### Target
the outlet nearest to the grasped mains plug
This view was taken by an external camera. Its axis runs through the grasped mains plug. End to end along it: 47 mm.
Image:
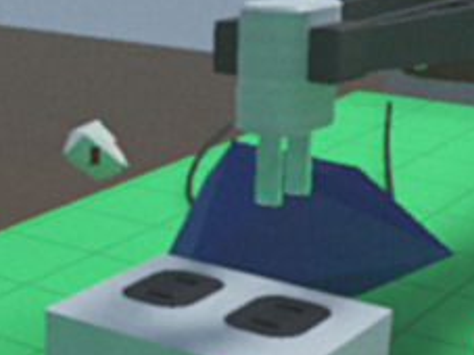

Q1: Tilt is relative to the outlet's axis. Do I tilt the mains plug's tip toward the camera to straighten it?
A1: No.

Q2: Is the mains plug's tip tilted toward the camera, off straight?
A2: Yes.

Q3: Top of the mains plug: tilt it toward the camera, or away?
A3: Toward
